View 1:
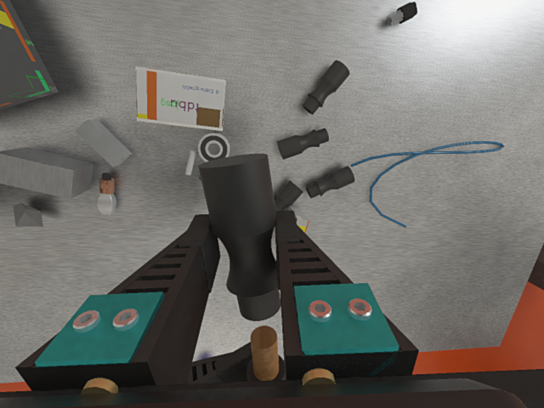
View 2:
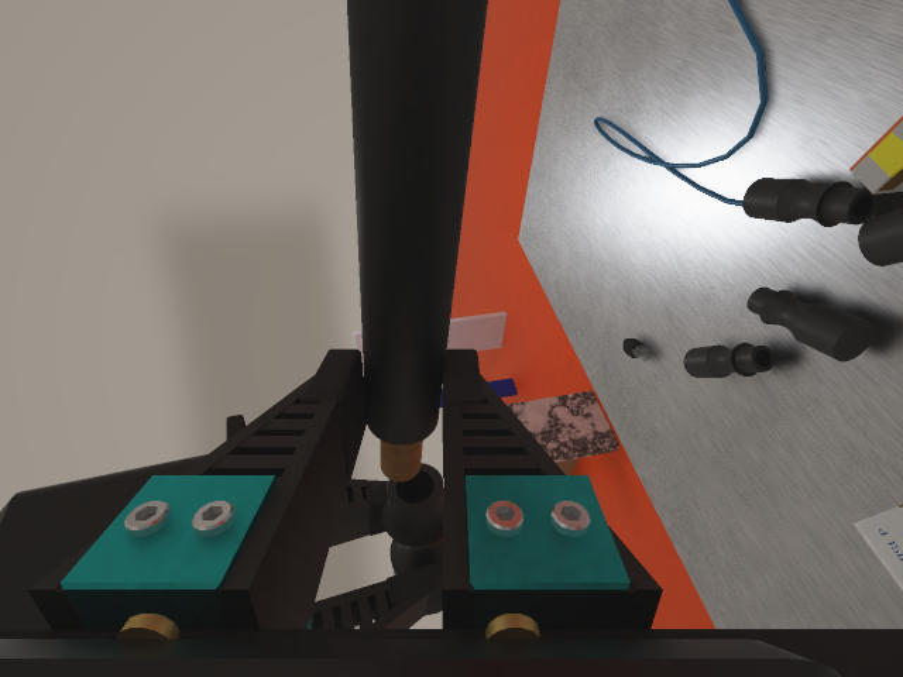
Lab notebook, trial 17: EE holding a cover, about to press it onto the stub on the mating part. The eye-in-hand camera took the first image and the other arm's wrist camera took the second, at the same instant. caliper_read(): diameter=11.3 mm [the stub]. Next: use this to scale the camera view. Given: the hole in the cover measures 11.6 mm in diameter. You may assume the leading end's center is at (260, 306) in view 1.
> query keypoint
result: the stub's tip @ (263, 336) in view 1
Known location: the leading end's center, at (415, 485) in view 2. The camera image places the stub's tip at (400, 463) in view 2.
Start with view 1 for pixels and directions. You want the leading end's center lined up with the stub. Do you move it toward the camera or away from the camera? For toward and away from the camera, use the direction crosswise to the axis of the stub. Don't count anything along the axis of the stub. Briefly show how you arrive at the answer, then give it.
View 1: leading end at (260, 306), stub at (263, 336)
View 2: leading end at (415, 485), stub at (400, 463)
Let g be the gap along the axis, d the offset away from view 1's camera, and s the offset to the right in view 1
s ≈ -0.3 mm
In view 1 it looks 11.4 mm out along the axis: 0.64 g + 0.77 d = 11.4
In view 2 it looks 4.5 mm across the axis (right is positive): 0.98 d - 0.21 s = 4.5
Solving: g = 12.4 mm, d = 4.5 mm
So: toward

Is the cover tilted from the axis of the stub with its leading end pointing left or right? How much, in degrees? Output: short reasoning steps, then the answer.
Leading end at (260, 306)
50 mm back along its center line: (239, 192)
If it were straight, that would be at (251, 195)
The difference has a component of 12.2 px left
At about 2.87 px/mm, that's 12.2 / 2.87 = 4.3 mm
Its tail end leans asin(4.3 / 50) = 5° that way, so its leading end points right
So: 5 deg right

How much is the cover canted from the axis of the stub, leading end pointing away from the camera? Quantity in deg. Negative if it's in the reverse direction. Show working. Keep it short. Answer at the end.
Leading end at (260, 306)
50 mm back along its center line: (239, 192)
If it were straight, that would be at (251, 195)
The difference has a component of 6.0 px away from the camera
At about 1.05 px/mm, that's 6.0 / 1.05 = 5.7 mm
Its tail end leans asin(5.7 / 50) = 7° that way, so its leading end points toward the camera
So: -7
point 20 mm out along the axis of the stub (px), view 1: (260, 300)
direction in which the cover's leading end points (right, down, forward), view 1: [0.14, 0.94, 0.31]
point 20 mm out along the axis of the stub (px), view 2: (399, 500)
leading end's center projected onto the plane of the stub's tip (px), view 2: (416, 462)
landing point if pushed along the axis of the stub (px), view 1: (262, 327)

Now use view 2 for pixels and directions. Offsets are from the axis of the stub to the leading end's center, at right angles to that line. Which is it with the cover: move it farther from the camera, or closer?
Move it closer to the camera, 0.8 mm.

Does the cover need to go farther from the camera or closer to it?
Closer to the camera, by 0.8 mm.
